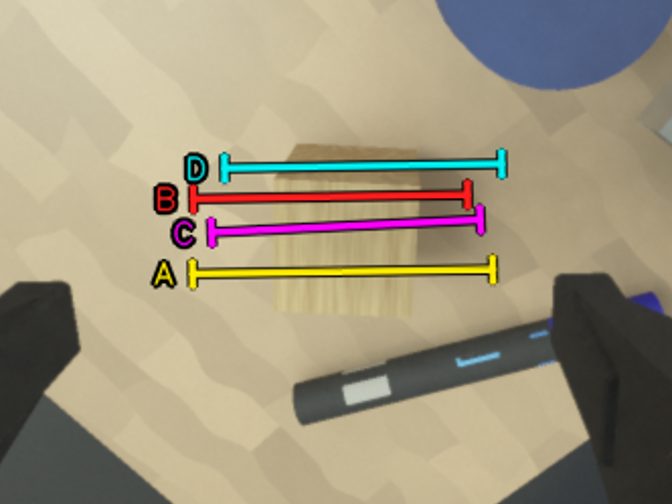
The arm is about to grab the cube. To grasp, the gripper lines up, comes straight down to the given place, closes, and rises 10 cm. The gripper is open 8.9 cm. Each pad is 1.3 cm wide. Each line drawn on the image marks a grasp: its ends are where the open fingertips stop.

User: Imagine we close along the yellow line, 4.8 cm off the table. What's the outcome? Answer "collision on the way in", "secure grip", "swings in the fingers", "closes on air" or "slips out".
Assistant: closes on air
